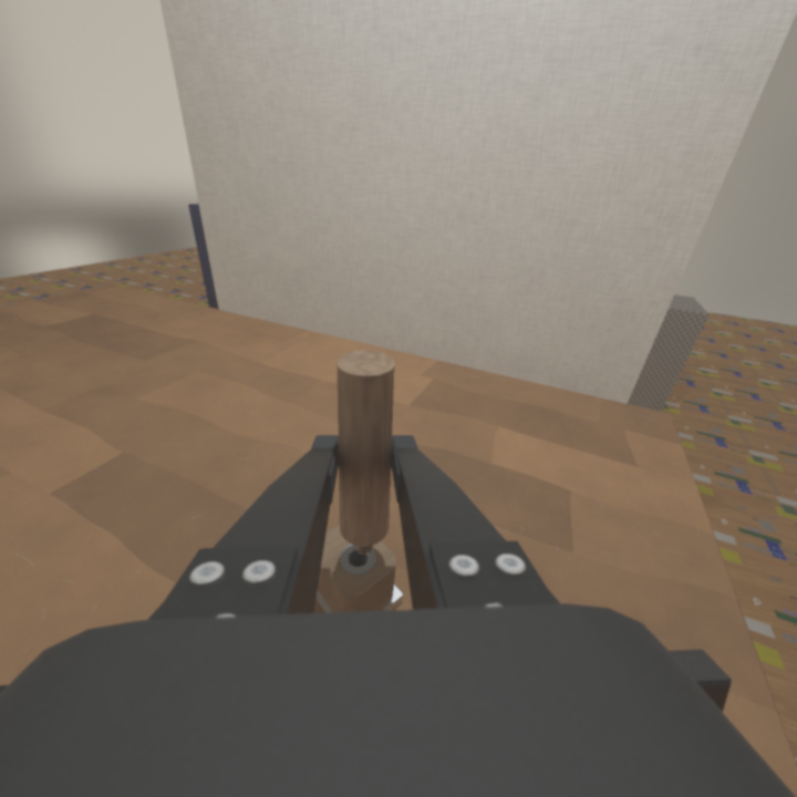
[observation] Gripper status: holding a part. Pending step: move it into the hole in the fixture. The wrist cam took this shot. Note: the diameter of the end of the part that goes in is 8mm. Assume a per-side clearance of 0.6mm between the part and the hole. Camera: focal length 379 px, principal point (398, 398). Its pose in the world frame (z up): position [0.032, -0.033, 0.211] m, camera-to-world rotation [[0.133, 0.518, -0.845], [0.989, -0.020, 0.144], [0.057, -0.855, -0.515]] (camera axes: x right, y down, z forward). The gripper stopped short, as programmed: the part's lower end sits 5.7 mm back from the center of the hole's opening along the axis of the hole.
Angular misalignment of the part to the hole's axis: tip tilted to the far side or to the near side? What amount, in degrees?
0 deg
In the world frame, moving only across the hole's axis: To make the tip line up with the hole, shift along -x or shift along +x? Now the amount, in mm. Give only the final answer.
0.8 mm +x
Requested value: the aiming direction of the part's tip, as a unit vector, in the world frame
[0.00, 0.00, -1.00]
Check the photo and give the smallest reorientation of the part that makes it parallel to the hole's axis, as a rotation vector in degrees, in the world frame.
[0, 0, 0]
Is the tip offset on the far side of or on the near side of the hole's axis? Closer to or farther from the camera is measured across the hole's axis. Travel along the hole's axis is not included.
far side
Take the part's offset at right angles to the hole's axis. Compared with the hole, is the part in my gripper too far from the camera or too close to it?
It's too far from the camera.
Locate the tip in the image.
(364, 547)
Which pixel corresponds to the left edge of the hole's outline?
(348, 557)
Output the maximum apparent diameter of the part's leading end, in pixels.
17
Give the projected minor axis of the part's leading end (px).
14
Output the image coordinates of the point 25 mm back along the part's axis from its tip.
(364, 509)
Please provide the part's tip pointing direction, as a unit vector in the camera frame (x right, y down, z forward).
[-0.05, 0.85, 0.52]
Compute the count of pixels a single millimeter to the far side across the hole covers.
1.9
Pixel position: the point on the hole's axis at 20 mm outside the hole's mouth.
(358, 528)
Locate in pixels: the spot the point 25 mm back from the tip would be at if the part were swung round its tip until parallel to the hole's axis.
(364, 509)
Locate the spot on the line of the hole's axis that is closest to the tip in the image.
(358, 549)
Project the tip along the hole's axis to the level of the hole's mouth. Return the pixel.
(364, 555)
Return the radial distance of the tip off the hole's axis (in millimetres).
2.9
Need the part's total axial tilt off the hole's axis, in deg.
0
